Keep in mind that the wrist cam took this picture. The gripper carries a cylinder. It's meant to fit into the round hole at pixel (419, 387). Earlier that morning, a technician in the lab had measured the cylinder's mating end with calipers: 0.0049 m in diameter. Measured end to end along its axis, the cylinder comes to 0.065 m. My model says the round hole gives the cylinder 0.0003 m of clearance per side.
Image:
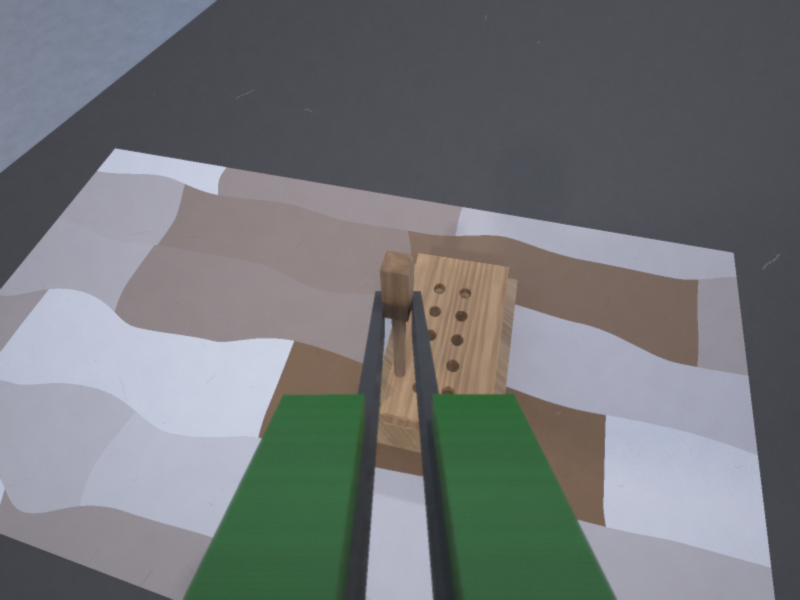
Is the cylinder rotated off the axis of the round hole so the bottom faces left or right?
Left
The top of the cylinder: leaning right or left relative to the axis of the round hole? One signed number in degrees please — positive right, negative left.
+3
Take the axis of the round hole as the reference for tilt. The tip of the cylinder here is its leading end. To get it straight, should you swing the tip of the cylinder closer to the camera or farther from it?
farther
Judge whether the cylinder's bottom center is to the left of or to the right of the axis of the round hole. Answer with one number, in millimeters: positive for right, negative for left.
-7.3
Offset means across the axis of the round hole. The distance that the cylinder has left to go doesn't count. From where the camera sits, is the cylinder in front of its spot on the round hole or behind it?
behind
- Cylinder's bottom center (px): [400, 372]
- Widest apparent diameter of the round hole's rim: 13 px
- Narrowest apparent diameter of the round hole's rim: 13 px
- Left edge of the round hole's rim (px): [412, 387]
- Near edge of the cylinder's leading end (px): [400, 377]
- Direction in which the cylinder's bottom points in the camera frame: [0.02, 0.62, 0.78]
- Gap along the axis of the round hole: 7.1 mm
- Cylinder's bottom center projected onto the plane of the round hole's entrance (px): [400, 377]
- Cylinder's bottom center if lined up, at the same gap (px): [419, 382]
